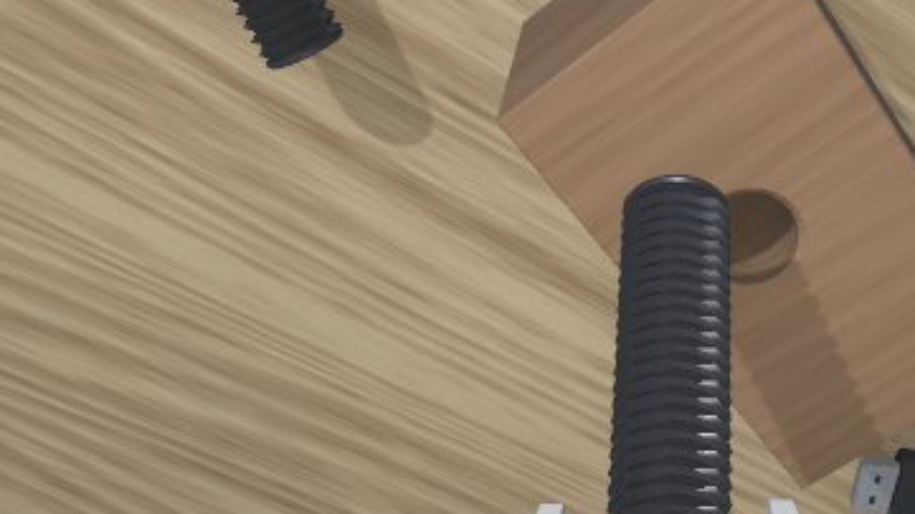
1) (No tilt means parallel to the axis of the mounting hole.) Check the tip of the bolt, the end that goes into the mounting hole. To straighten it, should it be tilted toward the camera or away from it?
Away from it

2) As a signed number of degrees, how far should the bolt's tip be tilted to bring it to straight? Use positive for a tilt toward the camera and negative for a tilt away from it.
-25°

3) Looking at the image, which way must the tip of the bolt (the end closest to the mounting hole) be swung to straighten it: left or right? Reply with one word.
left

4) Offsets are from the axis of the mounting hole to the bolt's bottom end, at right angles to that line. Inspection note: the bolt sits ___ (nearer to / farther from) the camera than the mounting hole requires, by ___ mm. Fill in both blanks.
Nearer to, 13.6 mm

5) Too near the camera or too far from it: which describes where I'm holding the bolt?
Too near the camera.

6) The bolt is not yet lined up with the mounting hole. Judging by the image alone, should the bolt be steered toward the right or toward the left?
Toward the right

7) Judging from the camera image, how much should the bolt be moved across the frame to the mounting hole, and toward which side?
10.3 mm toward the right

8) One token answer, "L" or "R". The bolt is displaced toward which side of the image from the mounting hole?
L
